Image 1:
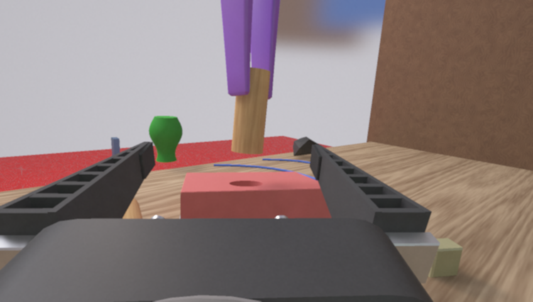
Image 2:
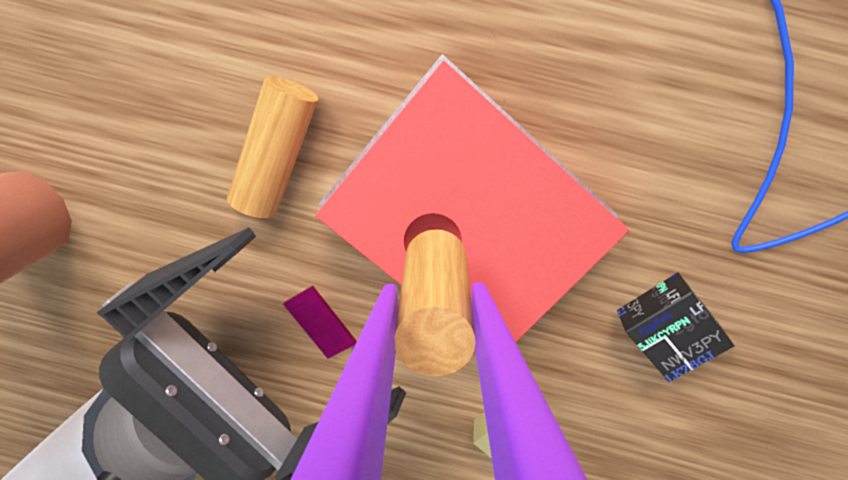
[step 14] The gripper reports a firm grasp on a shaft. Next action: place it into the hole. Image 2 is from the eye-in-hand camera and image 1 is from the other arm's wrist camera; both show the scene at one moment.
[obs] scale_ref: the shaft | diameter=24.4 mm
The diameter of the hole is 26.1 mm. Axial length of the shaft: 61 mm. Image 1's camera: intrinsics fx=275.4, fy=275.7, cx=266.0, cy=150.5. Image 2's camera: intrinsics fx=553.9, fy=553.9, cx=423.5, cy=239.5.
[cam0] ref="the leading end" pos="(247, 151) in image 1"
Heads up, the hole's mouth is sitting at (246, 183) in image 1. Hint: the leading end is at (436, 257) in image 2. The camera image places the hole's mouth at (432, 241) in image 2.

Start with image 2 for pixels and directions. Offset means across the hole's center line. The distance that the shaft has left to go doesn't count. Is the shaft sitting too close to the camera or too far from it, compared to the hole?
Too close

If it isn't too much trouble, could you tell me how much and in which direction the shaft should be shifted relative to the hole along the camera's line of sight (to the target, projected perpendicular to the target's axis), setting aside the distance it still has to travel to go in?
0.7 mm away from the camera

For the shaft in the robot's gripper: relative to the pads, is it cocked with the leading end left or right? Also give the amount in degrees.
1 degree right

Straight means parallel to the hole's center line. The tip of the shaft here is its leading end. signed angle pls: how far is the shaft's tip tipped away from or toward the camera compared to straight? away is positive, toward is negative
-5°

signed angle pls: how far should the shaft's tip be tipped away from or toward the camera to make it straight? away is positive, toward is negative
+5°

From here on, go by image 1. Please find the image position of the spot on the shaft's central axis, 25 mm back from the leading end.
(249, 119)

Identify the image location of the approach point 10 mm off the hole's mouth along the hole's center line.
(246, 170)

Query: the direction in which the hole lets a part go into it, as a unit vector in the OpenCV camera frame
[-0.02, 1.00, 0.06]

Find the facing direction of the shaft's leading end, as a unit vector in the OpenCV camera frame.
[-0.09, 0.99, 0.13]

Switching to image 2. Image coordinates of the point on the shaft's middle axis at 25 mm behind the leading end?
(435, 286)

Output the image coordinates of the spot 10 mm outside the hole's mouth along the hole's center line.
(432, 248)

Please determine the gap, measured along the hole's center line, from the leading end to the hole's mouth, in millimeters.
24.6

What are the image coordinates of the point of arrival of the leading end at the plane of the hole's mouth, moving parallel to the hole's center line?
(435, 239)

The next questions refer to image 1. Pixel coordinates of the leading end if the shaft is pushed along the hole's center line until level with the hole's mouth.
(246, 183)

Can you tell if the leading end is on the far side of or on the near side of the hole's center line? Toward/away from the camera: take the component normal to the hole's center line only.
far side

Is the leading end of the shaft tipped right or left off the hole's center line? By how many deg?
4 degrees left
